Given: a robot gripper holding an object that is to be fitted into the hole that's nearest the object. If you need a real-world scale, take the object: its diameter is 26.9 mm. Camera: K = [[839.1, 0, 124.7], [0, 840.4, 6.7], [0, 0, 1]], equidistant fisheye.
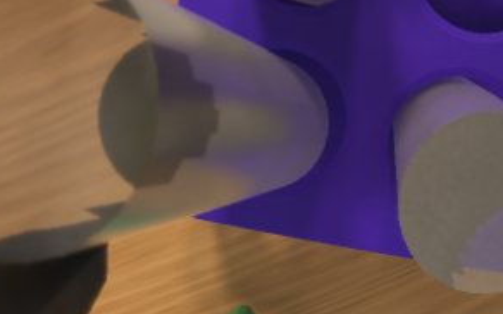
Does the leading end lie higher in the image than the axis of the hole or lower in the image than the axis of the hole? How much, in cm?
0.0 cm
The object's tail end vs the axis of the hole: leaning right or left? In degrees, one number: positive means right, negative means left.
-3.2
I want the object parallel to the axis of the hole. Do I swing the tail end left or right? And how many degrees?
right, 3.2 deg
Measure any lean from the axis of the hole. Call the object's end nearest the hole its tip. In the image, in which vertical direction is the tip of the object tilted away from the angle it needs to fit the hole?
Down
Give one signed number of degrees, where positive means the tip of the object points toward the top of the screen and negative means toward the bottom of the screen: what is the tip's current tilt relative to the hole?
-7.0
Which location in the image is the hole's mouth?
(277, 118)
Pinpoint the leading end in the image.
(263, 123)
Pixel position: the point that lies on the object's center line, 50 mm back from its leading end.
(196, 118)
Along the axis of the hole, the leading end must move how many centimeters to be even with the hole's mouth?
Unclear when looking along the axis: about 0 to 2 cm. A look from the side would help.
